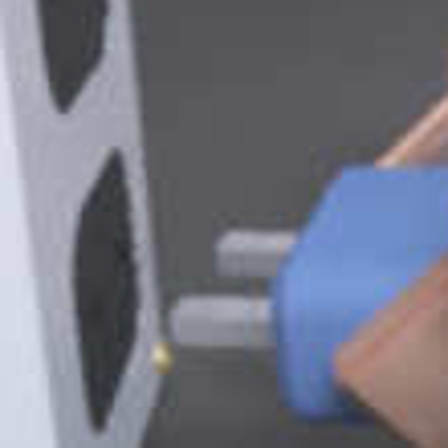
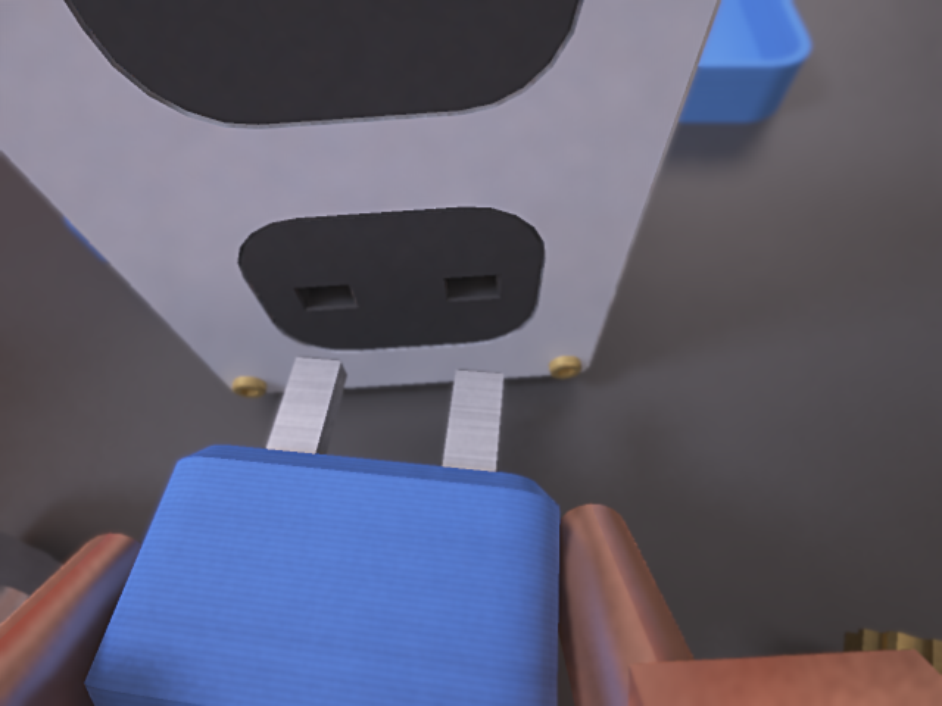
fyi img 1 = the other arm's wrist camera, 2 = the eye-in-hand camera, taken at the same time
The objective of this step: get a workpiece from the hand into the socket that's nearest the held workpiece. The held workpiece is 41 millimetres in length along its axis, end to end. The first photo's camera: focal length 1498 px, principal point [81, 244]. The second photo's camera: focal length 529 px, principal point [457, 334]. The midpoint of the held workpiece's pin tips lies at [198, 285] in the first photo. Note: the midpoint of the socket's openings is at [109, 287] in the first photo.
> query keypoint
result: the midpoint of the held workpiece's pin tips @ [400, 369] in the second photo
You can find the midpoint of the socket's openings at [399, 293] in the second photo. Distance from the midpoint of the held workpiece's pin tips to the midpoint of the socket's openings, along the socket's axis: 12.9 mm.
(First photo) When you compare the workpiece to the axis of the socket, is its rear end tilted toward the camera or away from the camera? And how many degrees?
toward, 10°
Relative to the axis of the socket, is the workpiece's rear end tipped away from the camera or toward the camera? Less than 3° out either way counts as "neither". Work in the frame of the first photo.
toward
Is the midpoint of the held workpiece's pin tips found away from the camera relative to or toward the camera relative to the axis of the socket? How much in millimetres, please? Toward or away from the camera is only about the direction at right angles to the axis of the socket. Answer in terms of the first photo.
0 mm
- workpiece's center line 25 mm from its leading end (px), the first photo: [374, 289]
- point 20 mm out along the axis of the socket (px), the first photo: [248, 285]
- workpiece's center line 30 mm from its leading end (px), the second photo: [350, 613]
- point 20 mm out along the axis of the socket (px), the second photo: [398, 418]
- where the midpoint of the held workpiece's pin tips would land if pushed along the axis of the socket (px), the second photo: [401, 293]
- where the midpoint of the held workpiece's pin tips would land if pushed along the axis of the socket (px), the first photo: [109, 286]
